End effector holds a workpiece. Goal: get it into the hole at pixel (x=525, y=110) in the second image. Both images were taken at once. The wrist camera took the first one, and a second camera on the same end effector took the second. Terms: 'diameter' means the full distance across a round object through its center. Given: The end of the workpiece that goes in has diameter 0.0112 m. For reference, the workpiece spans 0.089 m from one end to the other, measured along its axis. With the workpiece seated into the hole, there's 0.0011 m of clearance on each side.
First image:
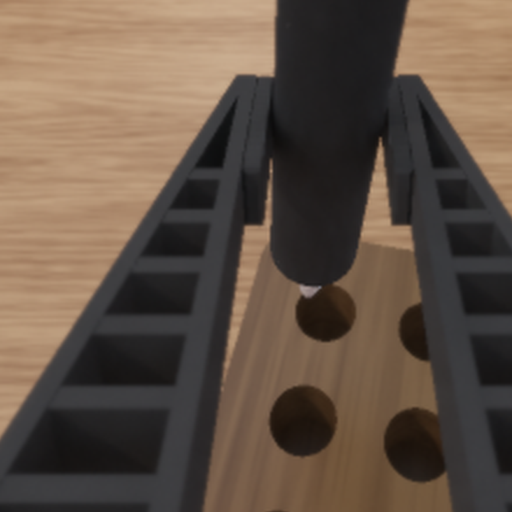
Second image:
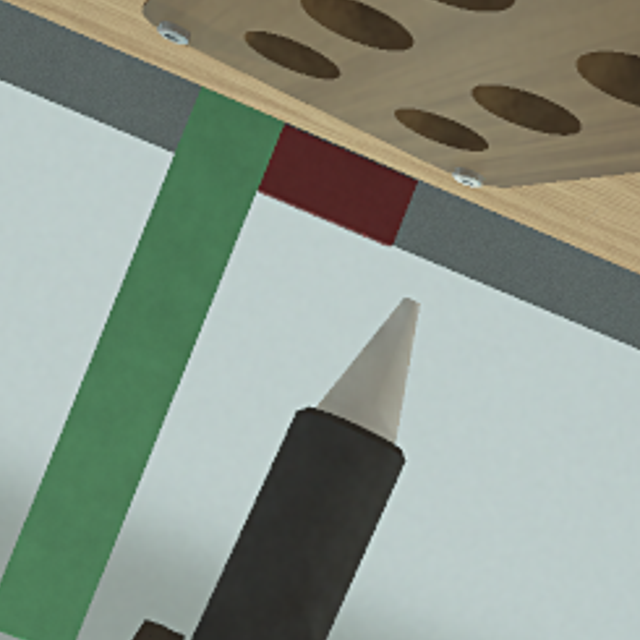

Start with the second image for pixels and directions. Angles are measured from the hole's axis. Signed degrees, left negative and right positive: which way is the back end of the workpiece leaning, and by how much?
-2.7°

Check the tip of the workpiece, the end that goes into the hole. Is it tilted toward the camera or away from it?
Away from it

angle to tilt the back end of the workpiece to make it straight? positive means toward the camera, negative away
-5.5°

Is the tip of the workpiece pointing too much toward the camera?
No

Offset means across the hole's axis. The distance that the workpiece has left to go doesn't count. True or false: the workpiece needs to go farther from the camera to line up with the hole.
False

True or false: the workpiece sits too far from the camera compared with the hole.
True

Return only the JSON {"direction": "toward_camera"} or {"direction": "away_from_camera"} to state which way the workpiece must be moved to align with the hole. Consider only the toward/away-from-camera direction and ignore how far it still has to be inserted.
{"direction": "toward_camera"}

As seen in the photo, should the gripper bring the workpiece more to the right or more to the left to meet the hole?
It should bring it more to the right.

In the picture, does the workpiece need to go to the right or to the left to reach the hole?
It needs to go to the right.

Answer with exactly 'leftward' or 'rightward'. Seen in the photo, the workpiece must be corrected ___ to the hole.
rightward
